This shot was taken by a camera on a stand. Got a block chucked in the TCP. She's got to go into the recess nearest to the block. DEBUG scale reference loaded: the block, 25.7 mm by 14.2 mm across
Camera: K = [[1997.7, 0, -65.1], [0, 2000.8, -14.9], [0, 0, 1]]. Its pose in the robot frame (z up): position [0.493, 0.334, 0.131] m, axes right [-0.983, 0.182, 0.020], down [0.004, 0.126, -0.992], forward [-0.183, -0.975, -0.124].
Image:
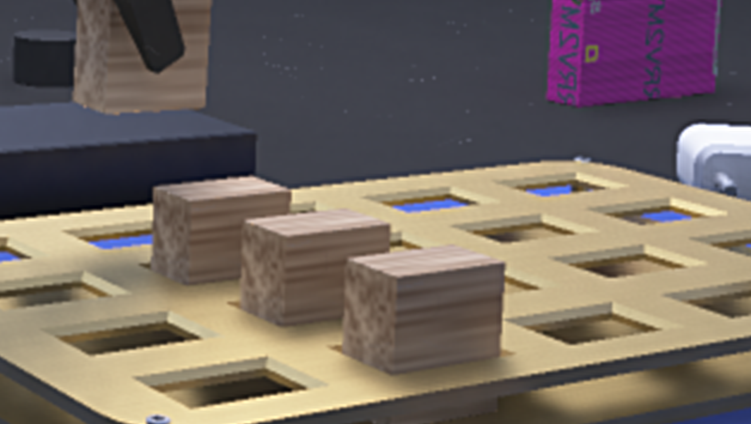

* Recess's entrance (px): (137, 233)
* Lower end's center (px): (138, 104)
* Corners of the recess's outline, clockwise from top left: (69, 231), (167, 220), (205, 235), (105, 247)
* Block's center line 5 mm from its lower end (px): (140, 82)
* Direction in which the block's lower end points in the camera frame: [-0.04, 0.99, 0.14]

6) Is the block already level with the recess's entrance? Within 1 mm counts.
No
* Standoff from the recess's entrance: 31 mm
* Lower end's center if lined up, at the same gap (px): (141, 99)
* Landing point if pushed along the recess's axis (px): (134, 240)
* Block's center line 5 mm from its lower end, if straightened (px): (139, 82)

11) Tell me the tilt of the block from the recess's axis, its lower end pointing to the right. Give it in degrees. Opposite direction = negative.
-1

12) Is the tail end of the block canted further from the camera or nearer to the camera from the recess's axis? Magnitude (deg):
Nearer, 1°

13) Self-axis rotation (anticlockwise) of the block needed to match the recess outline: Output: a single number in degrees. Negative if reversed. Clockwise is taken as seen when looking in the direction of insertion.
2

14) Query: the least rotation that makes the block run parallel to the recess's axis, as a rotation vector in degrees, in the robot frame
[1, 1, 0]

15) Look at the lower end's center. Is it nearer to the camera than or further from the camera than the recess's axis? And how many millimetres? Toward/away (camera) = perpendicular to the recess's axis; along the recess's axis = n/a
Unclear from this view: somewhere between 10 mm nearer and 0 mm. I'd look again from closer, or from another side.

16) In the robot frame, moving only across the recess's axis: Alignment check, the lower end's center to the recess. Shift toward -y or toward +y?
-y

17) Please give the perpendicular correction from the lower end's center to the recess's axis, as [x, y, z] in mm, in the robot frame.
[-2.4, -6.0, 0.0]

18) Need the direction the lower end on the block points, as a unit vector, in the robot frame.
[0.02, -0.01, -1.00]

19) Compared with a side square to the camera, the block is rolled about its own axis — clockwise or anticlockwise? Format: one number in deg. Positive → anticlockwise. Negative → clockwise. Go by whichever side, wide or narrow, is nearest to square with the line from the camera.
32

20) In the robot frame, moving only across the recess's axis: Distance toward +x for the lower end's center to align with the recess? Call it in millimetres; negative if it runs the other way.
-2
